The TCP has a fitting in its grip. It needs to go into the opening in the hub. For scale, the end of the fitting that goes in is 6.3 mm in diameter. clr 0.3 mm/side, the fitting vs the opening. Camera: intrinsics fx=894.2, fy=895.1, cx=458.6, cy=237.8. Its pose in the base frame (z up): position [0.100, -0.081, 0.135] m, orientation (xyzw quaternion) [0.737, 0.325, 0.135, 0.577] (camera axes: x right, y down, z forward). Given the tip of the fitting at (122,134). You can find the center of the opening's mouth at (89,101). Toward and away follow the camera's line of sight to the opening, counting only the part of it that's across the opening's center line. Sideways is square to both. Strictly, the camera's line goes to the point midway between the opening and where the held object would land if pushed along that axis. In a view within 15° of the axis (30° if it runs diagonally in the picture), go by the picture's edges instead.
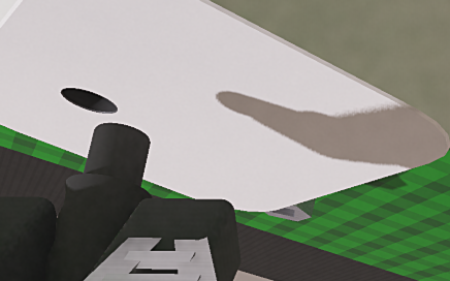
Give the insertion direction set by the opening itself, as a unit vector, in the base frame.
[0.00, 0.00, -1.00]

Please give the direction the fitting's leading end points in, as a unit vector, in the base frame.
[-0.04, -0.10, -0.99]

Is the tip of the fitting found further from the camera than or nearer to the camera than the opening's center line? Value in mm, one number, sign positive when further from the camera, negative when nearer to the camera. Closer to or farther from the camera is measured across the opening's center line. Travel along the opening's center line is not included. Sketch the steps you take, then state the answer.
Leading end at (122,134), opening at (89,101)
Gap along the axis ≈ 8.2 mm
Pushed straight in, it lands at (142,71)
Its miss has a component of 44.9 px nearer to the camera
Scale that way ≈ 2.87 px/mm
Offset = 44.9 / 2.87 = 15.6 mm
Answer: -15.6

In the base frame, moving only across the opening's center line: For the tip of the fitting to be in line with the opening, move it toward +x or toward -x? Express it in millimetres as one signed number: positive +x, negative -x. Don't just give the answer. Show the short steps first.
Move to the right ≈ -4.8 mm, along [0.97, 0.23, 0.00]
Move further from the camera ≈ 15.6 mm, along [0.23, -0.97, 0.00]
x: -4.8 × 0.97 + 15.6 × 0.23 = -1.1 mm
Answer: -1.1

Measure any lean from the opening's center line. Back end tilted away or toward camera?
toward

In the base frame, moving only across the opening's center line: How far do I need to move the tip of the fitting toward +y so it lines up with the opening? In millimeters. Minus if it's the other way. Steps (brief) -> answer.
Move to the right ≈ -4.8 mm, along [0.97, 0.23, 0.00]
Move further from the camera ≈ 15.6 mm, along [0.23, -0.97, 0.00]
y: -4.8 × 0.23 + 15.6 × -0.97 = -16.2 mm
Answer: -16.2

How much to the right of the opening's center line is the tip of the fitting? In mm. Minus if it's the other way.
4.8

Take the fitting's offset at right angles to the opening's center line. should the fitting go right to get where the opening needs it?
no

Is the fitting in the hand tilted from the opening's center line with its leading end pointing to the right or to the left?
left

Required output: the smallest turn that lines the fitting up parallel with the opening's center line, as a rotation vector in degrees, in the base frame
[6, -2, 0]

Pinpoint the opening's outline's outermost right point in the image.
(116,110)

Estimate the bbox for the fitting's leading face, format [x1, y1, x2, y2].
[94, 121, 151, 147]

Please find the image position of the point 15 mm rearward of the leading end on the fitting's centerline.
(94,257)

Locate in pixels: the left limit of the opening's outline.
(62,92)

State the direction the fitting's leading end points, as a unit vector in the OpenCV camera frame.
[0.08, -0.93, 0.35]

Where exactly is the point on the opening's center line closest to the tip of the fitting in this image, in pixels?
(70,158)
